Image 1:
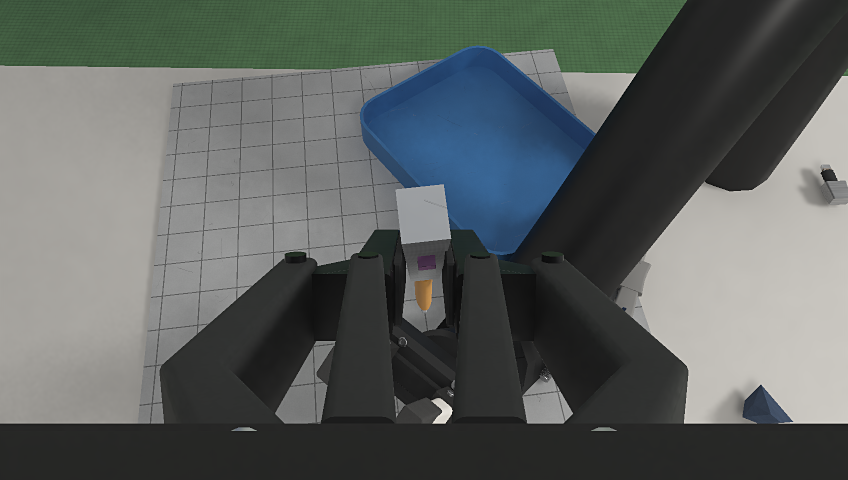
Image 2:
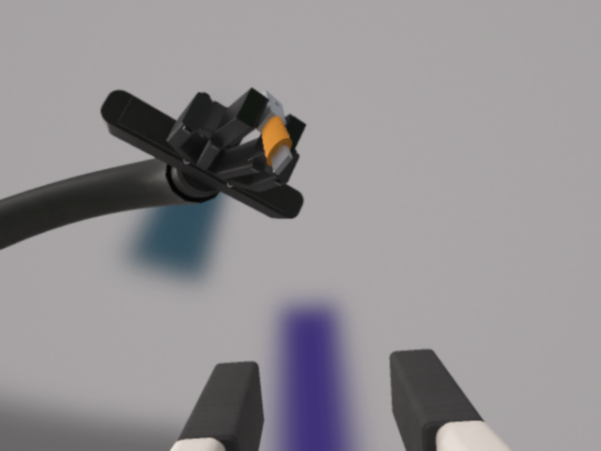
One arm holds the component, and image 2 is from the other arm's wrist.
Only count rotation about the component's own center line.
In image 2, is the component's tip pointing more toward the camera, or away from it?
Toward
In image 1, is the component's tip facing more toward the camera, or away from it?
Away
